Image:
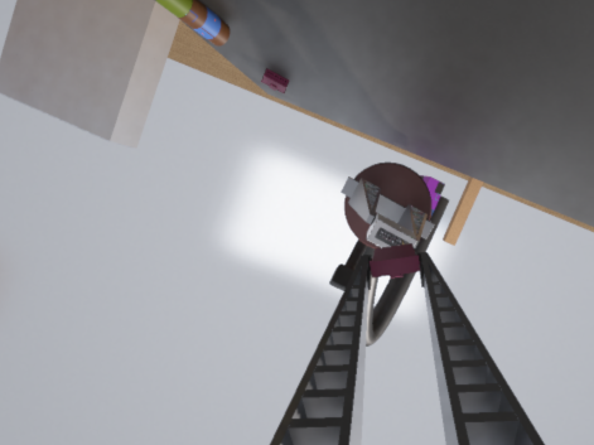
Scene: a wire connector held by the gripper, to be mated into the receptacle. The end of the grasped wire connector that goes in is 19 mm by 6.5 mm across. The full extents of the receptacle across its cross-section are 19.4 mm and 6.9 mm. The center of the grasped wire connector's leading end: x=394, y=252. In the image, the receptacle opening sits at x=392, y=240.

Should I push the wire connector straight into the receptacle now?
No. Roll the wire connector 37 degrees clockwise, as seen from its tail end. Then guide it straight in.

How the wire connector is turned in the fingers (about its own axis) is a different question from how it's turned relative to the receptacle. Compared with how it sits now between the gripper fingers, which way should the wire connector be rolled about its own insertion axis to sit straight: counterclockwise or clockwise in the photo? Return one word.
clockwise

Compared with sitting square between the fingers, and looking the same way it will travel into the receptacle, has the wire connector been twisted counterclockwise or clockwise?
counterclockwise

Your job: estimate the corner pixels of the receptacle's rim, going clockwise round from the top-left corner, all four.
x=380, y=226, x=409, y=242, x=403, y=253, x=374, y=237

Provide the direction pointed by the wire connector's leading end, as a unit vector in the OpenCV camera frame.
[0.02, -0.22, 0.97]

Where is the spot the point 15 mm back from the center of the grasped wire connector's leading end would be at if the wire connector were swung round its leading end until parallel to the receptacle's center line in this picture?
x=395, y=260

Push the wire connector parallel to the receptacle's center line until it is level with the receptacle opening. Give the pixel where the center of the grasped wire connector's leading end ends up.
x=392, y=240
